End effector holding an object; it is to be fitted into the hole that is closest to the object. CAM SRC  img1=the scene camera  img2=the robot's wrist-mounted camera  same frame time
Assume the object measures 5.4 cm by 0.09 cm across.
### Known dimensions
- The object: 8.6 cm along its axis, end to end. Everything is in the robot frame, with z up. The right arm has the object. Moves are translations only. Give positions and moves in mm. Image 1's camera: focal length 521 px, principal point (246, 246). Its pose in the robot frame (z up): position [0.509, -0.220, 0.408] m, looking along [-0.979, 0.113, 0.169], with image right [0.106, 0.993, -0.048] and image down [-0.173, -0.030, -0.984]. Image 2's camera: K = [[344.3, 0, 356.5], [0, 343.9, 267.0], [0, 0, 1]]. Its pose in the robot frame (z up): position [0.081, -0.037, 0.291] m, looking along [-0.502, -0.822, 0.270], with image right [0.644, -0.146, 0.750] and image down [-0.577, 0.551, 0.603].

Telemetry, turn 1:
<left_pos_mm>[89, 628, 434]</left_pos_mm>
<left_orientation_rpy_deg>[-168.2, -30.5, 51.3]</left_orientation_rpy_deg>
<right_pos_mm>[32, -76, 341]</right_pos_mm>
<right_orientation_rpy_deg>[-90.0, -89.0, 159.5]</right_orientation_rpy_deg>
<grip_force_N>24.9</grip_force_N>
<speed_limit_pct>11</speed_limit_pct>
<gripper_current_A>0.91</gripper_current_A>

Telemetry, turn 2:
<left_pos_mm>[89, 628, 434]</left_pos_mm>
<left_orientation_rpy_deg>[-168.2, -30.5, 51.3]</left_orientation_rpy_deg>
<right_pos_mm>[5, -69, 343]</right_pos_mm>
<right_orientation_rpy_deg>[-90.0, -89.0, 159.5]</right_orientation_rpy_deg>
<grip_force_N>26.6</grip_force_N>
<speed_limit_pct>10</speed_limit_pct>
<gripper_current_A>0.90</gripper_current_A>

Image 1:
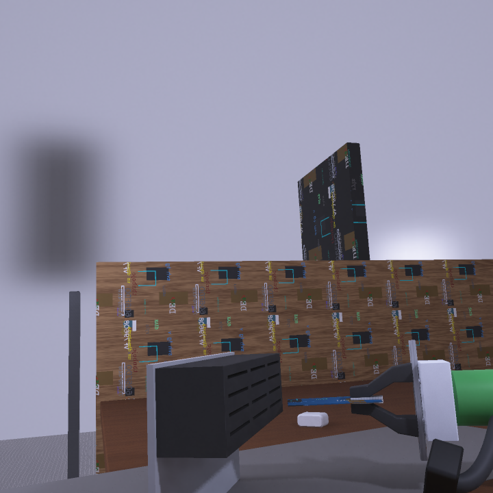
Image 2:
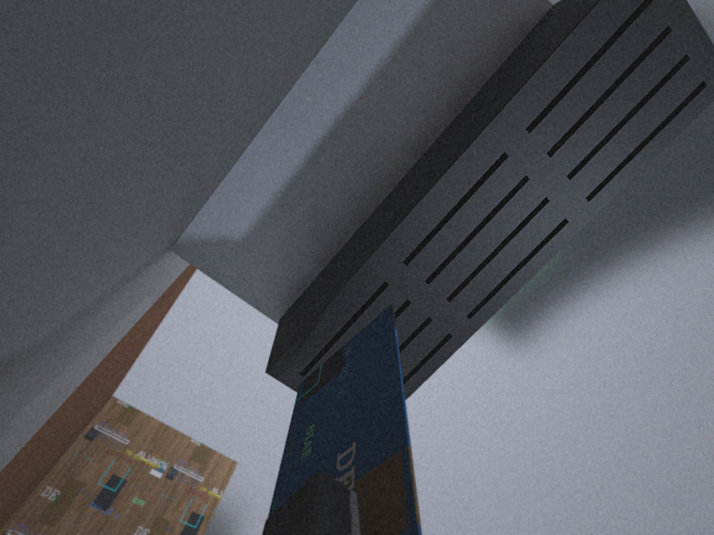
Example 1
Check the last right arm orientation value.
[-90.0, -89.0, 159.5]

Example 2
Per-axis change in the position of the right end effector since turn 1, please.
[-27, 7, 2]

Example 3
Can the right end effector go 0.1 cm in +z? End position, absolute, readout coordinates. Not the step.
[5, -69, 344]
